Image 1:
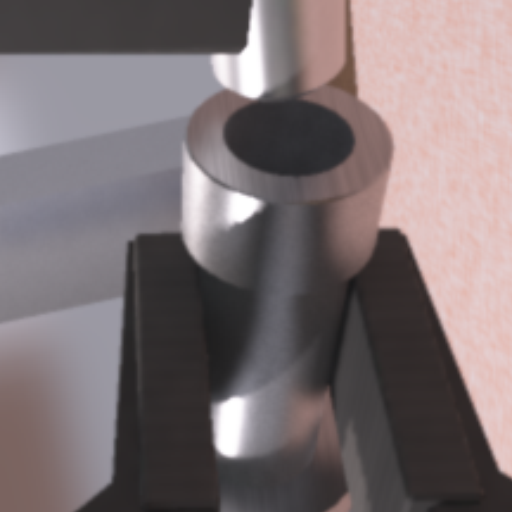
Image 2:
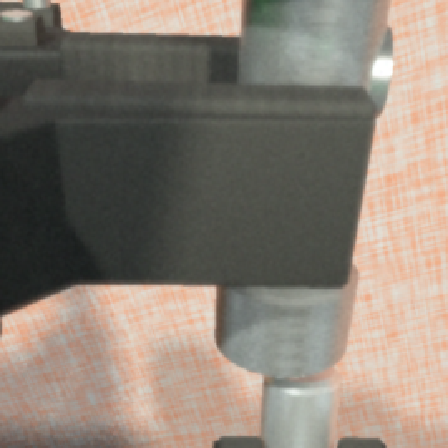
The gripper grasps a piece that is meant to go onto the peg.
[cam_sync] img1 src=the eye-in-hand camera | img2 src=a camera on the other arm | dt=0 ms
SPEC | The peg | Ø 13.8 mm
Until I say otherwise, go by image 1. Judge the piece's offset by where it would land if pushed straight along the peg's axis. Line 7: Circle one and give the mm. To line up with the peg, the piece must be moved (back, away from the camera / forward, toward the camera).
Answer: Back, away from the camera, 4.3 mm
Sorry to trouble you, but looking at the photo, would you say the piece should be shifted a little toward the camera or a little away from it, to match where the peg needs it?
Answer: away
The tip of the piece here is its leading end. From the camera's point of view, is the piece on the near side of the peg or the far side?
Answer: The near side.
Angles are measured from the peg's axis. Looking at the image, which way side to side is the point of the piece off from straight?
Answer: Right
